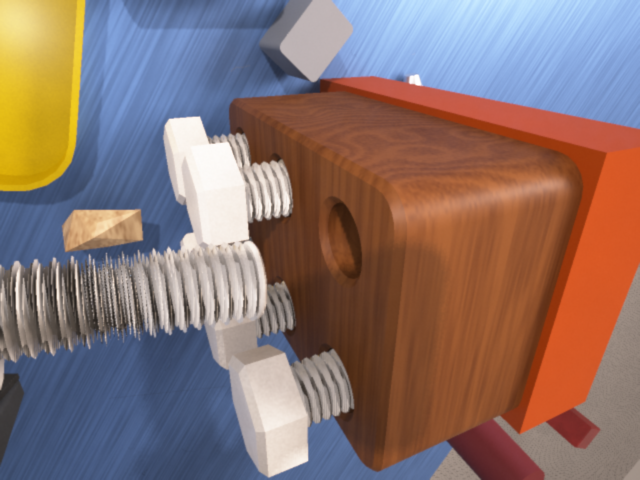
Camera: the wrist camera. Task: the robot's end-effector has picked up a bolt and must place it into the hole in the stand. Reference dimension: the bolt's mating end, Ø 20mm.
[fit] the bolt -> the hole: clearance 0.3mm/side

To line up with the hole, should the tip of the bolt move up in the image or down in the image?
Up

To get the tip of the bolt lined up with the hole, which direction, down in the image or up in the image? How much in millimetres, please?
Up, 4 mm

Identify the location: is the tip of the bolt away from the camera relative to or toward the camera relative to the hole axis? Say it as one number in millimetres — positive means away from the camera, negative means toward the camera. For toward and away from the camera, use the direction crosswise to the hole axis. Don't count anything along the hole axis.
+2

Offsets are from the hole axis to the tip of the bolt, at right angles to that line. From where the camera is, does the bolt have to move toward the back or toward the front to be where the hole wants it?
front

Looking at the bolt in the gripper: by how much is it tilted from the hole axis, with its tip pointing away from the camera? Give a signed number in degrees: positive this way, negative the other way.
+4

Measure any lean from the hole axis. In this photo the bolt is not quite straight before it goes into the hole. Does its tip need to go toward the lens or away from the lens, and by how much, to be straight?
Toward the lens, 4°
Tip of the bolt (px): x=254, y=279
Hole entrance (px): x=338, y=242
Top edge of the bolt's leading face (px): x=250, y=243
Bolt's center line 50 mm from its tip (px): x=10, y=311
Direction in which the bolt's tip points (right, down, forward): [0.90, -0.09, 0.44]

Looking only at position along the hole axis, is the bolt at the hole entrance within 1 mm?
No
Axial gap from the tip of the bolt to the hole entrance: 24 mm
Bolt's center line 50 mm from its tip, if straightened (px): x=17, y=334
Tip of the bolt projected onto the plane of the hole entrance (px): x=339, y=259
